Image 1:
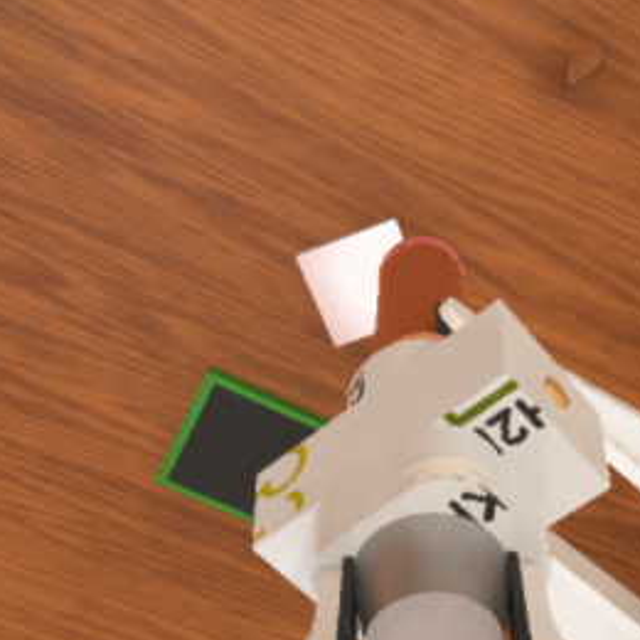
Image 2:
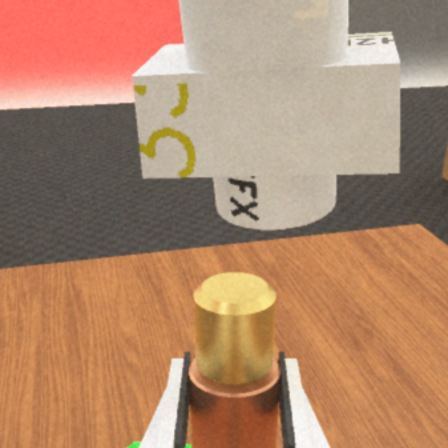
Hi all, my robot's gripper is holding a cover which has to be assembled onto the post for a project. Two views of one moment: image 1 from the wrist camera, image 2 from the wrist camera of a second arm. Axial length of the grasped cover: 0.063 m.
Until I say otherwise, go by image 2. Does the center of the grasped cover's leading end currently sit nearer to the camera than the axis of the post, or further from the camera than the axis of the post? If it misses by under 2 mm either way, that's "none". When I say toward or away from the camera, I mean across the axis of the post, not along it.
further
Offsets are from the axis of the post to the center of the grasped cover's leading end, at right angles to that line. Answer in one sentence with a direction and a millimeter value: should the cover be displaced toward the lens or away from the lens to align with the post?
It should be displaced 10.0 mm toward the lens.
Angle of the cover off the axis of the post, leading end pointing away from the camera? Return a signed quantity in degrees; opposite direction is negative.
+5
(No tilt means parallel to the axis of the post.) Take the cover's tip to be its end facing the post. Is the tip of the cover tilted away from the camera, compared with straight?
Yes
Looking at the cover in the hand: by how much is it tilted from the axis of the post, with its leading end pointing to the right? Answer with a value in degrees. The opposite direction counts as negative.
+5
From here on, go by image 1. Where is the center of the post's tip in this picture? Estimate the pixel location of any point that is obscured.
[426, 430]
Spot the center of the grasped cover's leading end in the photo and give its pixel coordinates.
[424, 406]
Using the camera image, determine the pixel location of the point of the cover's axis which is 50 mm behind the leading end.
[431, 583]
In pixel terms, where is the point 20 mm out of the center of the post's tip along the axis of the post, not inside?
[427, 476]
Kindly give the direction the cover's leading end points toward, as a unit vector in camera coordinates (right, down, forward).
[-0.02, -0.57, 0.82]
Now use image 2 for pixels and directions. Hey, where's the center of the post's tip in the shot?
[234, 287]
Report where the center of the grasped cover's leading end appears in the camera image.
[275, 202]
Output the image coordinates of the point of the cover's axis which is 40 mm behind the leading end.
[267, 22]
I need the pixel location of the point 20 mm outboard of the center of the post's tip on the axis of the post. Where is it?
[235, 208]
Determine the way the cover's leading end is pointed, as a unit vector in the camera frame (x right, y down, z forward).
[0.08, 0.82, 0.56]
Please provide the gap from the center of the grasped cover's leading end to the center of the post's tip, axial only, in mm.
17.9 mm
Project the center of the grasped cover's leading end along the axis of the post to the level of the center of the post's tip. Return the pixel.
[273, 269]
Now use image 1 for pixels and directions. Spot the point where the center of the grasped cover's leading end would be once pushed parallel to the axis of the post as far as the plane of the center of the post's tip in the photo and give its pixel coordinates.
[423, 368]
